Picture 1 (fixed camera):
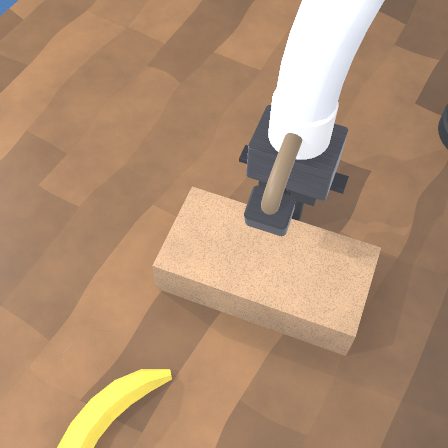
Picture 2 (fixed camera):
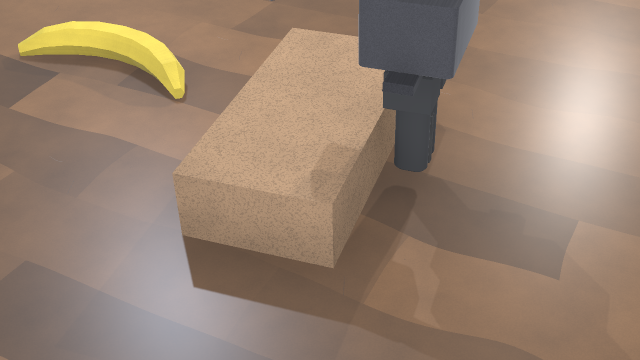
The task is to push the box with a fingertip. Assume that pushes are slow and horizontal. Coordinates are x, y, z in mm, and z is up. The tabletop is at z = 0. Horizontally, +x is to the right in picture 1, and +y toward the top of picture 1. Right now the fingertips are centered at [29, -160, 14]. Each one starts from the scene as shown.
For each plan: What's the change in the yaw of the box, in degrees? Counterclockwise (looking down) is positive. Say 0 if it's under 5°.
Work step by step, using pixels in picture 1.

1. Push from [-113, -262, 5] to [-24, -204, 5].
Center of mass: [266, 268]
Path: [132, 315] to [231, 259]
Looking along the push, its line passes 32 mm left of the center of mass.
Pushing on the left turns it clockwise.
Answer: -28

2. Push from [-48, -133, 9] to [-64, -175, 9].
Center of mass: [266, 268]
Path: [206, 195] to [189, 230]
Looking along the push, its line passes 84 mm right of the center of mass.
Pushing on the right turns it counterclockwise.
Answer: 15
